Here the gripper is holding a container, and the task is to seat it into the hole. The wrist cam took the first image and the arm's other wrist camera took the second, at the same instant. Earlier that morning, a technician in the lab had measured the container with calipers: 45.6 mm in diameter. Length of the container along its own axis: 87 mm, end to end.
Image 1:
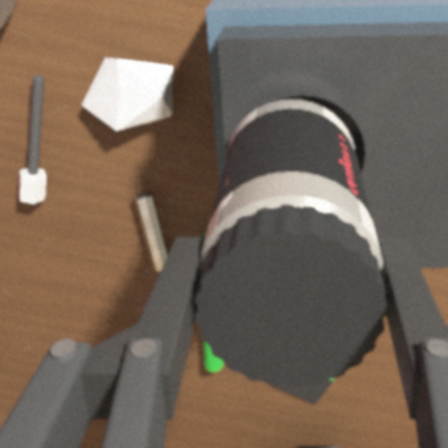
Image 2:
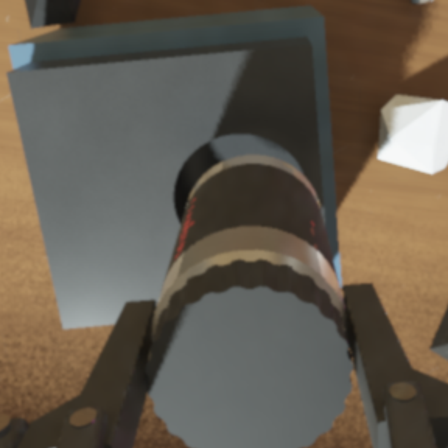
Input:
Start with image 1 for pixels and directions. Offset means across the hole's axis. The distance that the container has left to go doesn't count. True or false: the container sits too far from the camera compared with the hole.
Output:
False

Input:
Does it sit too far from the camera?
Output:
No.

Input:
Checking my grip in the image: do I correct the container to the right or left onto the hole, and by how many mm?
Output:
Right, 4.1 mm

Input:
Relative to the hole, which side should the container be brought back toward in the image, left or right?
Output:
Right

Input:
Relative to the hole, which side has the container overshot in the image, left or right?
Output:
Left
